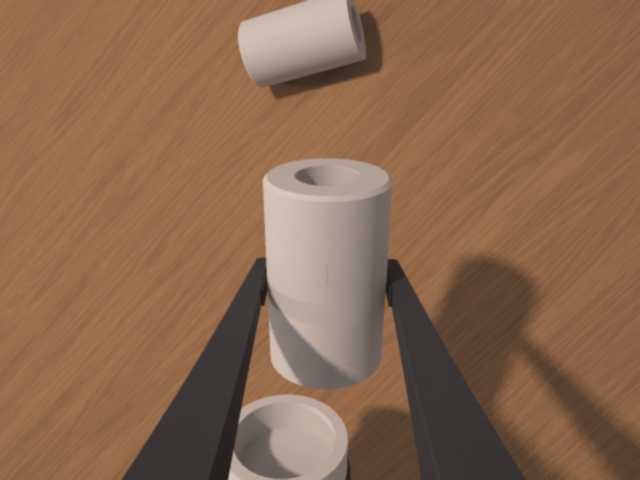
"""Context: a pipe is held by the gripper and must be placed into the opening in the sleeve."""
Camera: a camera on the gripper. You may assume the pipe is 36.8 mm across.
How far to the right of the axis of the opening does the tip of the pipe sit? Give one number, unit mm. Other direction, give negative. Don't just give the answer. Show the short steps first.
Tip at [325, 352], opening at [284, 437]
Gap along the axis ≈ 37.7 mm
Pushed straight in, it lands at [325, 437]
Its miss has a component of 40.8 px to the right
Scale that way ≈ 2.75 px/mm
Offset = 40.8 / 2.75 = 14.8 mm
Answer: 14.8
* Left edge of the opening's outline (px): [232, 438]
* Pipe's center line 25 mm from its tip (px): [326, 287]
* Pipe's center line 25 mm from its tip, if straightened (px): [326, 287]
